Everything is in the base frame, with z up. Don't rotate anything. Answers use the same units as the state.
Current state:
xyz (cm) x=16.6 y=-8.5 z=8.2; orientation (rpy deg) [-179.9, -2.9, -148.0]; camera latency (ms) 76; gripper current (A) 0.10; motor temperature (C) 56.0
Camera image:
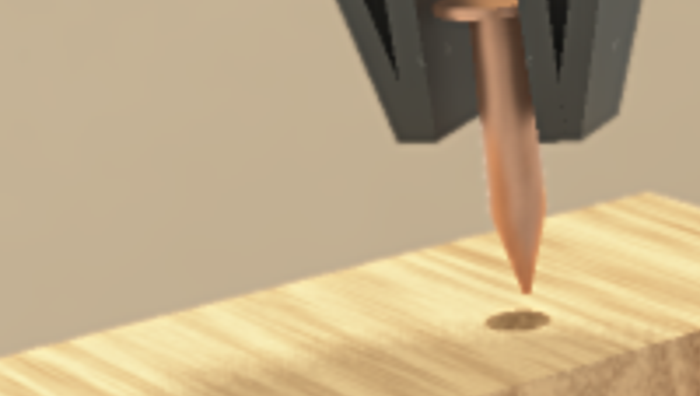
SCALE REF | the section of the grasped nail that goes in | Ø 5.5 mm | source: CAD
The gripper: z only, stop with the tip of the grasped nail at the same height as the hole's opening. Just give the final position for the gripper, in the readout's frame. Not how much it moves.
x=16.6 y=-8.5 z=7.8
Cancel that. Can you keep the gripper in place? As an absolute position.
x=16.6 y=-8.5 z=8.2
